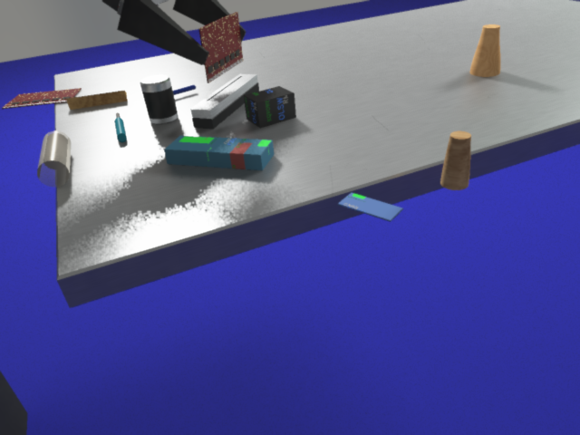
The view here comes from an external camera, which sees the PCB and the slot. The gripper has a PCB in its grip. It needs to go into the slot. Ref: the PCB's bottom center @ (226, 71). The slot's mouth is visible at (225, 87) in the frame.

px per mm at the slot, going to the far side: 0.2
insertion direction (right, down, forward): [0.08, 0.83, 0.55]
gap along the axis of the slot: 18.9 mm
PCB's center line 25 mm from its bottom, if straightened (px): (223, 50)
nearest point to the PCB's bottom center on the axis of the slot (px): (222, 72)
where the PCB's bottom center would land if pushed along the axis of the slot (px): (228, 87)
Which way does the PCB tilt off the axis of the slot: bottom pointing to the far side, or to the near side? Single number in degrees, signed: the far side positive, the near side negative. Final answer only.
0.4
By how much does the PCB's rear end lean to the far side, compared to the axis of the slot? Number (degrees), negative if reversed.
-0.4
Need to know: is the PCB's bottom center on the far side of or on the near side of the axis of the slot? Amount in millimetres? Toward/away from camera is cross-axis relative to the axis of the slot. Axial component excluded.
Can't tell exactly from this view: probably between 3.0 mm to the near side and 14.0 mm to the far side. A closer look or another angle would help.
